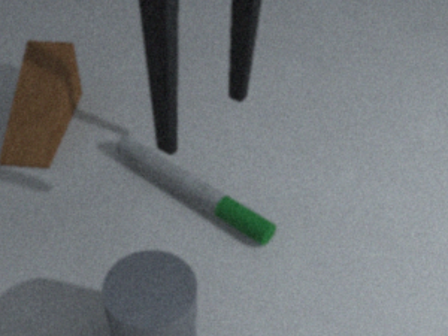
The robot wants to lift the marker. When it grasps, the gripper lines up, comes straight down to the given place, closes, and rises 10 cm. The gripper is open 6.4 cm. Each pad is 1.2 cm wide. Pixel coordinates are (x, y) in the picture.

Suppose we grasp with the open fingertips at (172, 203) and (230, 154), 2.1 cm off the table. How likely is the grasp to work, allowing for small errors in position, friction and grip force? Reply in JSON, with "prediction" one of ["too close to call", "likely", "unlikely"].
{"prediction": "unlikely"}
